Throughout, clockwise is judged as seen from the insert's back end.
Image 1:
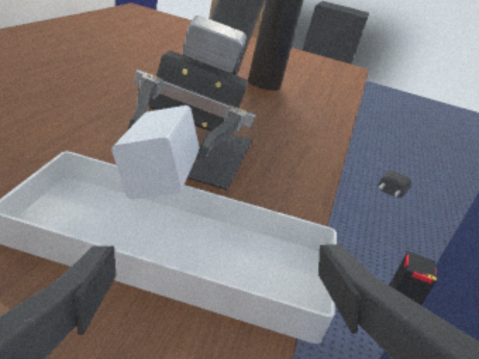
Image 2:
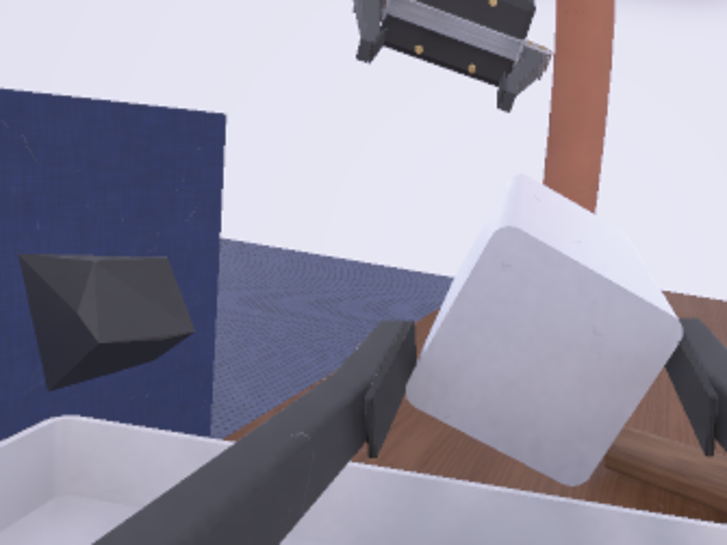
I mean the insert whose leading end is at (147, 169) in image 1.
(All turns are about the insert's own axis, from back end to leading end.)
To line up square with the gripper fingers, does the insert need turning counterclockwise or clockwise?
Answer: counterclockwise
